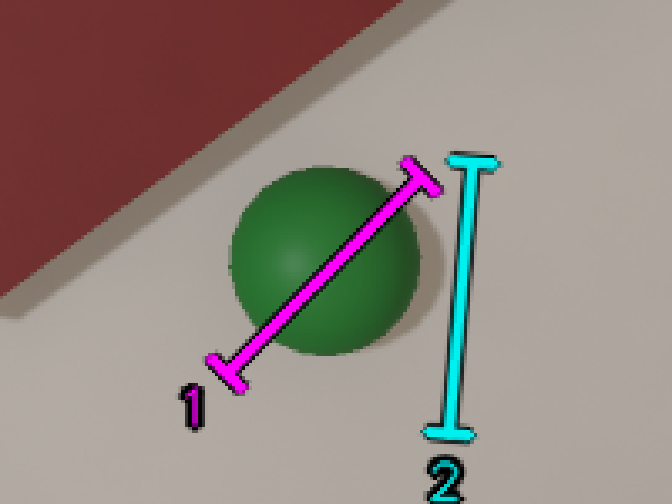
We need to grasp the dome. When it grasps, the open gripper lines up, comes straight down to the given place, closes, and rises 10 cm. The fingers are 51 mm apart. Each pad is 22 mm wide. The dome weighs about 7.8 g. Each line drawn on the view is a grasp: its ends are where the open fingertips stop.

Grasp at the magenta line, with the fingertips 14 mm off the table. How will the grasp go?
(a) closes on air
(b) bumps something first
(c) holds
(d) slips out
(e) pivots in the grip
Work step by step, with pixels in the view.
Open fingertips: (226, 373) and (421, 177)
Way in: clear.
The fingers overlap it by 4 mm from their tips.
They meet a corner or a slope.
That's too steep for friction to hold.
Answer: d
